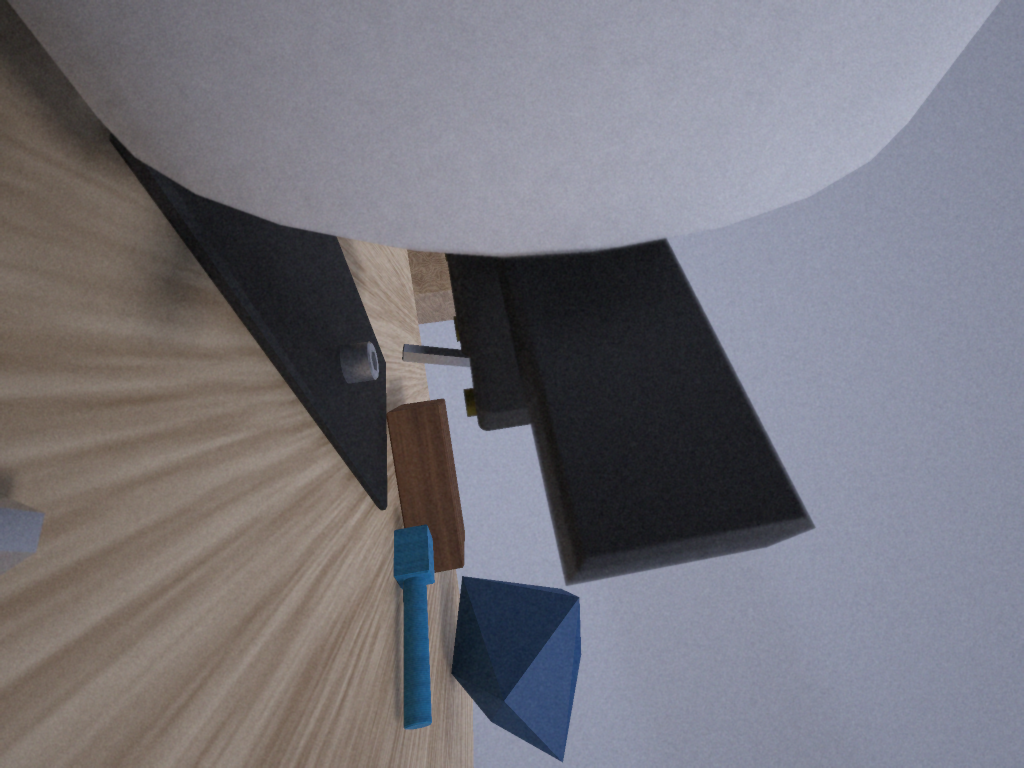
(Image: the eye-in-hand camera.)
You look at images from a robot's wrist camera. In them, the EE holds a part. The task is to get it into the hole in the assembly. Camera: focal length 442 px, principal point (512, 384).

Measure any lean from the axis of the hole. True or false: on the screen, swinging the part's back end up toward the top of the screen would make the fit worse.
False
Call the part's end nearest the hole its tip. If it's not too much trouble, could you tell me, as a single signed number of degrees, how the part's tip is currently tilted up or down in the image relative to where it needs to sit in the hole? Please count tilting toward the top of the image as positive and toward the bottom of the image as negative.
+14°
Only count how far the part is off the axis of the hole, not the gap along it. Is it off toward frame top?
Yes
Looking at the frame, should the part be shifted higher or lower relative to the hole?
Lower
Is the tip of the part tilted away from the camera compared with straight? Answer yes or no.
no
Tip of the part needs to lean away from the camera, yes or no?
Yes
